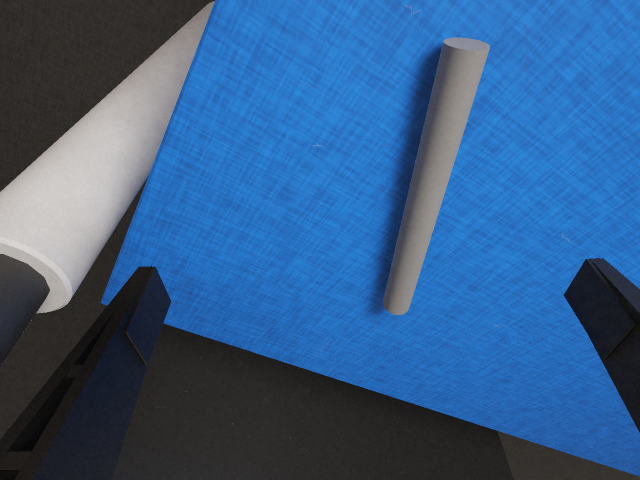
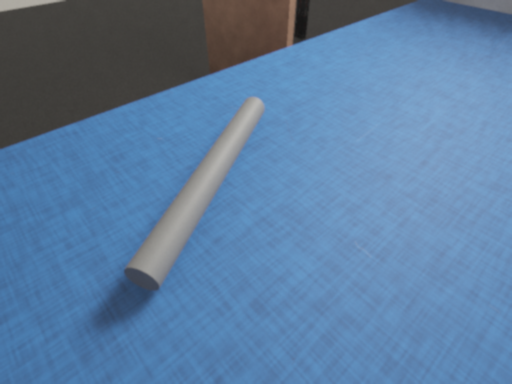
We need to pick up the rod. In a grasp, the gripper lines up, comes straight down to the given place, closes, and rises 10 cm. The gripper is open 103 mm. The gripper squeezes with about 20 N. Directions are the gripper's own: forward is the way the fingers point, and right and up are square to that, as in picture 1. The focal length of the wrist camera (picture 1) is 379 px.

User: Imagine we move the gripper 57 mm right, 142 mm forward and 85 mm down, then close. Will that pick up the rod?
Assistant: Yes.

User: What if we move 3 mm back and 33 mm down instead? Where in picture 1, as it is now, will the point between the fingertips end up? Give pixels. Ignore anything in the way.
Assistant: [361, 361]

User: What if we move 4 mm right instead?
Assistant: [383, 280]

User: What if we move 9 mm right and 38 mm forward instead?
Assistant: [382, 193]

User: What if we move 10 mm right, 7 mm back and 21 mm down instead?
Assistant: [399, 350]

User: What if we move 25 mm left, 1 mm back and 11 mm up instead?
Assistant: [263, 252]

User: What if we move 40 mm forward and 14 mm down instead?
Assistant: [354, 224]
